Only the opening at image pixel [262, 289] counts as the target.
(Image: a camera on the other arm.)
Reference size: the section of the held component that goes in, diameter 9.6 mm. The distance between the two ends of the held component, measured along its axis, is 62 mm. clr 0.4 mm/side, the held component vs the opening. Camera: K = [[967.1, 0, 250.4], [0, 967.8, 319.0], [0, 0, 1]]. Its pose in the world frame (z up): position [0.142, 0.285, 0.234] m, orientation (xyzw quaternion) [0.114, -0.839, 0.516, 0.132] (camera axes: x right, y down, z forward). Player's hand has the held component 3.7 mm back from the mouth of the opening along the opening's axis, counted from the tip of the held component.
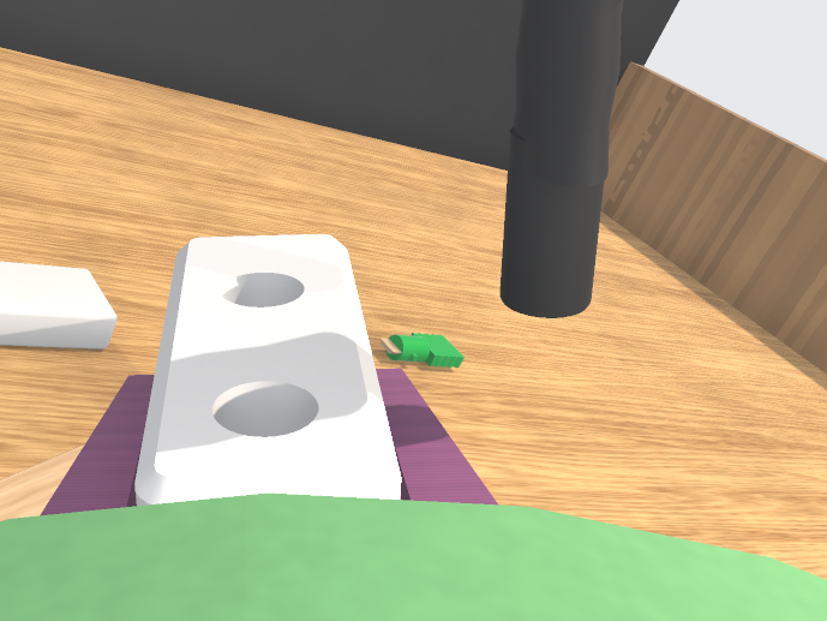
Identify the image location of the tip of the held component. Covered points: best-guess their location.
(544, 299)
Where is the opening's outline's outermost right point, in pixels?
(304, 290)
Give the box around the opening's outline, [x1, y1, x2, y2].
[220, 272, 304, 307]
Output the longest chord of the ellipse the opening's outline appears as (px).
84 px
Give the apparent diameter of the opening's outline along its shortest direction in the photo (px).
34 px
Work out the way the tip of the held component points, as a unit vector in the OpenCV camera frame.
[0.05, 0.90, 0.44]
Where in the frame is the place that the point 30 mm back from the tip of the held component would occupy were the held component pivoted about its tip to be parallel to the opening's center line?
(577, 17)
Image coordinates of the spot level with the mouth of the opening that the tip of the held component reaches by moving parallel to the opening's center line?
(541, 330)
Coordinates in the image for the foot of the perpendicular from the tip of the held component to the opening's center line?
(261, 261)
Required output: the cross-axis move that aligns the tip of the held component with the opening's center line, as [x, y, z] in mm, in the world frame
[29.4, -11.4, -11.6]
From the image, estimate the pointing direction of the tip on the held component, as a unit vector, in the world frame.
[-0.39, 0.00, -0.92]
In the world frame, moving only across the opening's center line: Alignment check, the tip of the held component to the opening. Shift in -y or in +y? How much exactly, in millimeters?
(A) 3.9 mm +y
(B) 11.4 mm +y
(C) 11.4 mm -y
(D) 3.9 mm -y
C
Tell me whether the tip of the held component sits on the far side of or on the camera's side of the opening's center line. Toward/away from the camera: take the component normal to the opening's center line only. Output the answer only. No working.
Camera's side
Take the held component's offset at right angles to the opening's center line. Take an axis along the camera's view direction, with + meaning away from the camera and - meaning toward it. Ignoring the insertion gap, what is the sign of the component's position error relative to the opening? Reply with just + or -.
-
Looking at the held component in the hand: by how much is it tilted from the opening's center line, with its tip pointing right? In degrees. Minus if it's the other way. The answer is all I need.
1
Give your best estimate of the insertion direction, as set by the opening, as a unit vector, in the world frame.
[-0.37, 0.00, -0.93]
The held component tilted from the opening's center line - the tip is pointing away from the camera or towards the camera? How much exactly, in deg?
0°
